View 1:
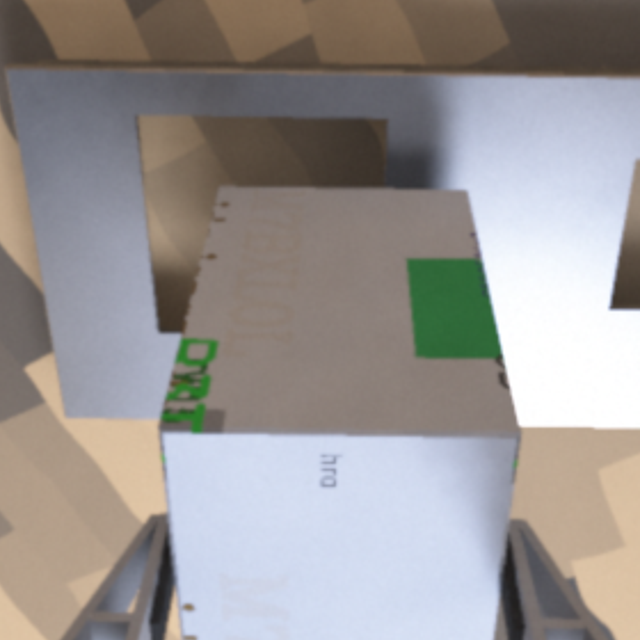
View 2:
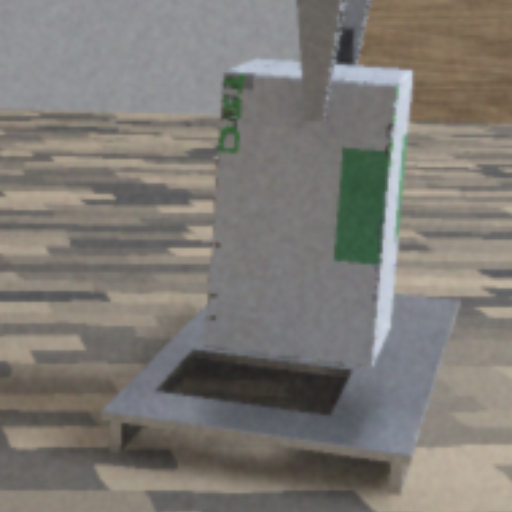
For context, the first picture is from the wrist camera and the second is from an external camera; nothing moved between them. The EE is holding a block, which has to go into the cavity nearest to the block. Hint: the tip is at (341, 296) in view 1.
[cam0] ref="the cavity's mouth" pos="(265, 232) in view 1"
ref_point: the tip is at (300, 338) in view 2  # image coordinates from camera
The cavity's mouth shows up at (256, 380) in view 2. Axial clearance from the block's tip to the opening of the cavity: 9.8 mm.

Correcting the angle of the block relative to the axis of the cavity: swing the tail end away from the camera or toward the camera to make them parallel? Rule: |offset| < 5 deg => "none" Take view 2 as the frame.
none
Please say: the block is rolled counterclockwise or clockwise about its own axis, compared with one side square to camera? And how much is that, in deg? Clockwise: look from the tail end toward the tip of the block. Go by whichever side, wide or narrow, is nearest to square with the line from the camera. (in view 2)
clockwise, 8 deg
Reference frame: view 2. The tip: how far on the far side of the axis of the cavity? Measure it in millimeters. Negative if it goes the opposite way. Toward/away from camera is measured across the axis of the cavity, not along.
14.4
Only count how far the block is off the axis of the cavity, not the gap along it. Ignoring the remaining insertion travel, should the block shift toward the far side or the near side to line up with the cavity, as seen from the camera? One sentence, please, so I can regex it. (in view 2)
It should shift toward the near side.
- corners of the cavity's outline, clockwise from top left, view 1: (135, 114), (388, 118), (379, 336), (157, 333)
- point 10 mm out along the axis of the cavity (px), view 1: (261, 254)
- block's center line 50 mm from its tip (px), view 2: (313, 170)
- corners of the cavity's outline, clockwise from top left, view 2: (192, 349), (353, 370), (330, 415), (154, 391)
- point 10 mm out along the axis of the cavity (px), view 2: (259, 346)
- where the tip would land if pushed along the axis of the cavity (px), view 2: (297, 370)
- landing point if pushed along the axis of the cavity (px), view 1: (342, 273)
